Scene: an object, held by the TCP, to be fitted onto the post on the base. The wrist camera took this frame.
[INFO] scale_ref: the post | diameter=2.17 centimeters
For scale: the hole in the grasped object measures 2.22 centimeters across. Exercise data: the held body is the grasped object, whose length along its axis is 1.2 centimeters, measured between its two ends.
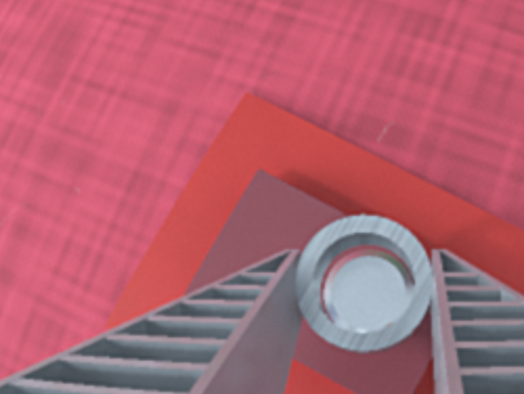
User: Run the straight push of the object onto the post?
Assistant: Yes. It's lined up and straight, so push it straight on.

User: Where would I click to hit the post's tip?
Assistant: (368, 292)

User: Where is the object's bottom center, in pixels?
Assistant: (367, 290)

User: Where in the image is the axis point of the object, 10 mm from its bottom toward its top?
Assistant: (364, 283)

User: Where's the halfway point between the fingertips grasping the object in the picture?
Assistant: (366, 280)

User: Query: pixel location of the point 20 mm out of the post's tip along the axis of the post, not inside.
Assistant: (361, 277)

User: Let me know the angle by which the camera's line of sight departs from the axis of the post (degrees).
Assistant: 10°

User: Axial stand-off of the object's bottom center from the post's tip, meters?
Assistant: Hard to tell from nearly end-on: about 0.000 to 0.012 m. A side view would settle it.

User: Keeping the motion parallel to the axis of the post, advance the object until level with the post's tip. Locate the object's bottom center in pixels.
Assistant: (367, 291)
